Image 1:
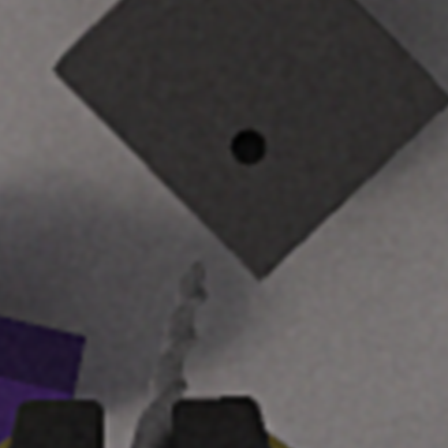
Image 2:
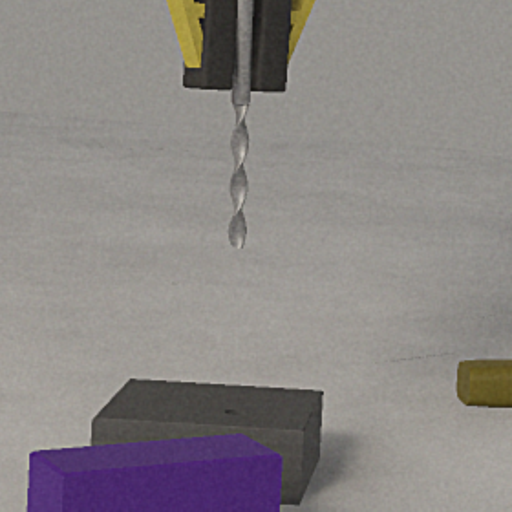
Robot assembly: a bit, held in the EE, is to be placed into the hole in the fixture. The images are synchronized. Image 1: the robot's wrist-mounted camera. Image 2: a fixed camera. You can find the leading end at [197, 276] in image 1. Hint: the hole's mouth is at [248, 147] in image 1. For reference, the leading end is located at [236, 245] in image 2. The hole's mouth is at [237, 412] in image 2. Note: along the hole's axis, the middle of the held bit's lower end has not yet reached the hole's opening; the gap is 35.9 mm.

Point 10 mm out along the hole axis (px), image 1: [253, 163]
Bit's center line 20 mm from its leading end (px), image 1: [173, 368]
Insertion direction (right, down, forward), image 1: [0.05, -0.04, 1.00]
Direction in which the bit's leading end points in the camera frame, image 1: [0.18, -0.16, 0.97]
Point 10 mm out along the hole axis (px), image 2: [240, 363]
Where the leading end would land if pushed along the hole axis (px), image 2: [226, 423]
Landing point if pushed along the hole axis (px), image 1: [193, 194]
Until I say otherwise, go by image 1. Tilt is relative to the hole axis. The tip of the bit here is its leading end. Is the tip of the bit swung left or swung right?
It's swung right.
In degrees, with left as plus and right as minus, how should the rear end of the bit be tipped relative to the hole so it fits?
-7°
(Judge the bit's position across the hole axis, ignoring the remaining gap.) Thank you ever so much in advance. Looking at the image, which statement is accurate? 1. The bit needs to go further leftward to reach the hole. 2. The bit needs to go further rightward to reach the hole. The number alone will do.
2
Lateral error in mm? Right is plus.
-7.8 mm
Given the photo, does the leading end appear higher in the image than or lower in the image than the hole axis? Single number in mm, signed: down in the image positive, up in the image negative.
6.8
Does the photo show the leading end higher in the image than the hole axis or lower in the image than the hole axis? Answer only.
Lower
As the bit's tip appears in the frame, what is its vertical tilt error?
Tip tilted up
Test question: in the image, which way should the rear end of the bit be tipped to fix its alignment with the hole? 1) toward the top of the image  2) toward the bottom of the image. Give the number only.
1
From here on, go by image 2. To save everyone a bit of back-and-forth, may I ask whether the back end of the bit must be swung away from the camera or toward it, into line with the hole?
Away
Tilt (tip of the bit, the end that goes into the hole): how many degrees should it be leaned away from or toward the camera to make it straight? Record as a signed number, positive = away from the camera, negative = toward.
-10°
